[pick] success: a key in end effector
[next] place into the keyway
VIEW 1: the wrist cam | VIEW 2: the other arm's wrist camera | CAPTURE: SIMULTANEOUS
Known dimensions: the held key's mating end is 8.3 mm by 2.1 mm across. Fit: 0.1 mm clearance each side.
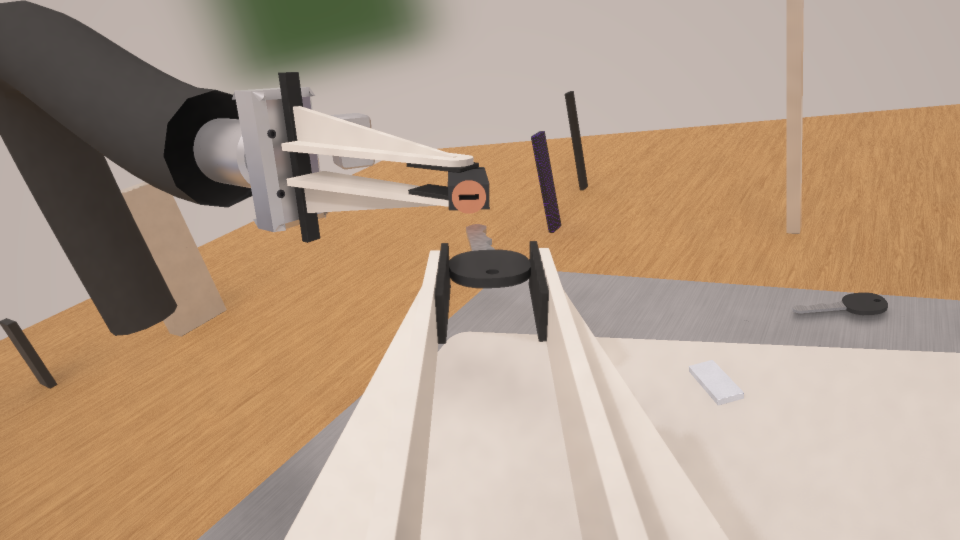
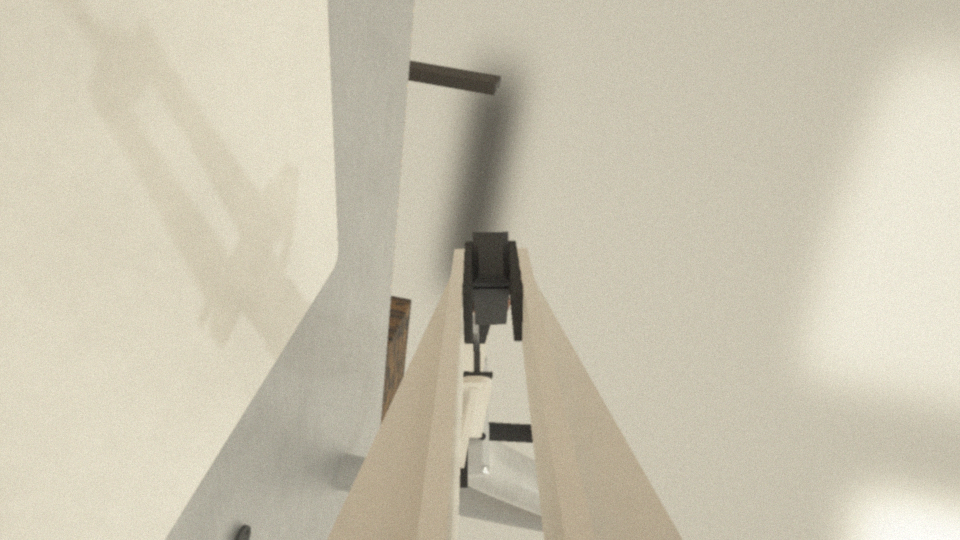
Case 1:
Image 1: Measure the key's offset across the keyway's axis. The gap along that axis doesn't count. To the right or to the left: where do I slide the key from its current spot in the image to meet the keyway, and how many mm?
To the left, 2.0 mm
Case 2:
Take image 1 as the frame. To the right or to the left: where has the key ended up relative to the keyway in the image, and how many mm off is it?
To the right, 2.0 mm
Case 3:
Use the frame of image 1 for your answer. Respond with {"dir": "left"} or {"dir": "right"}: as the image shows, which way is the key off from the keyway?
{"dir": "right"}
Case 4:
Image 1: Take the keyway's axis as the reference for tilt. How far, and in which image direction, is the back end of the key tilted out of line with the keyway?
3° to the right
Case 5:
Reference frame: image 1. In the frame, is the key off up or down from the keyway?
down
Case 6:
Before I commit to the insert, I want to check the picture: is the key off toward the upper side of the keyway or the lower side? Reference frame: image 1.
It's off toward the lower side in the picture.
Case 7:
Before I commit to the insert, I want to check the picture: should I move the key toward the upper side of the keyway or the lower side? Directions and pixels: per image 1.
Move it toward the upper side in the picture.
